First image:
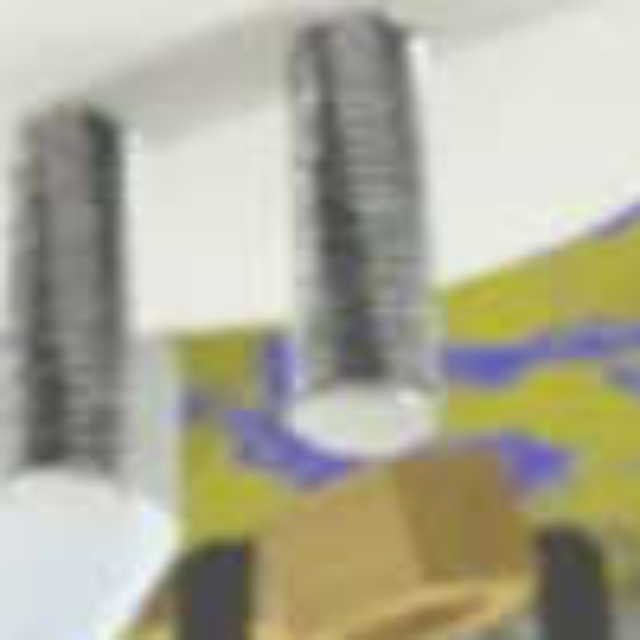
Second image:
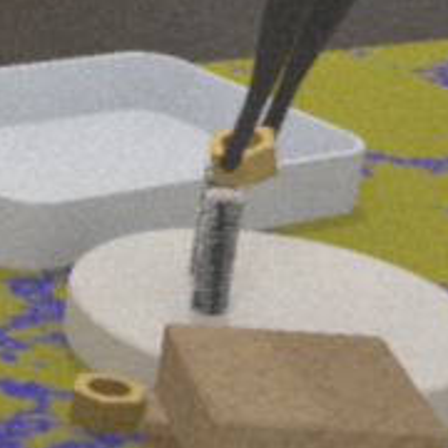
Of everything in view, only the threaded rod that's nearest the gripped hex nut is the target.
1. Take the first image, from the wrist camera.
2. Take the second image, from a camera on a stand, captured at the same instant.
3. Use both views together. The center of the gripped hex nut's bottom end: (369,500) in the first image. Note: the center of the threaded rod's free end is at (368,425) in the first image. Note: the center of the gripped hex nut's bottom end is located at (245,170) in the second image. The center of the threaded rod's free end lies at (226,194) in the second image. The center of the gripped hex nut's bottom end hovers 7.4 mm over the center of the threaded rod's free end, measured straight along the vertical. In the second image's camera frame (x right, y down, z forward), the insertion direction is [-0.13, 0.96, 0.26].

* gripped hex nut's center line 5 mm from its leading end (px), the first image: (393,574)
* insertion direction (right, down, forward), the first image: [-0.05, -0.94, 0.35]
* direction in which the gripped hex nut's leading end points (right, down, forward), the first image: [-0.31, -0.94, 0.16]
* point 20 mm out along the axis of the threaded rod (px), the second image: (238,118)
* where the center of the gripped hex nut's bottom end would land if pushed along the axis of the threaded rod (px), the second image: (241,198)
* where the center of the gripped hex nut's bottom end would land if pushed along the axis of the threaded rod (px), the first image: (365,396)
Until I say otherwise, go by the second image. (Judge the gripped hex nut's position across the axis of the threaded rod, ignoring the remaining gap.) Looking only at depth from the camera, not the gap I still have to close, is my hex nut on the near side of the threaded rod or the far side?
It's on the near side.
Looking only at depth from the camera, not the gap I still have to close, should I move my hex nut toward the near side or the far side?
Toward the far side.
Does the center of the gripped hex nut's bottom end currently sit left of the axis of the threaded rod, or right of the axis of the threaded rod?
right
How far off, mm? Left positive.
-4 mm
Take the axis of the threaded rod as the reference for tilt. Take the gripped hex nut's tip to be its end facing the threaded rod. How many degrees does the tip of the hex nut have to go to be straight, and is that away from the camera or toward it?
11°, toward the camera
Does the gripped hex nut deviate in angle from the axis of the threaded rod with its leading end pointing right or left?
right
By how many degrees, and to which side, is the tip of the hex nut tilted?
15° to the right
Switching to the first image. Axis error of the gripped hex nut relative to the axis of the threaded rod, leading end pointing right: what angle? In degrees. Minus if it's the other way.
-15
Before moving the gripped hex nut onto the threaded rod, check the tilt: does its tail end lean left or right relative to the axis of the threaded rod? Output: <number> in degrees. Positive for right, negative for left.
15
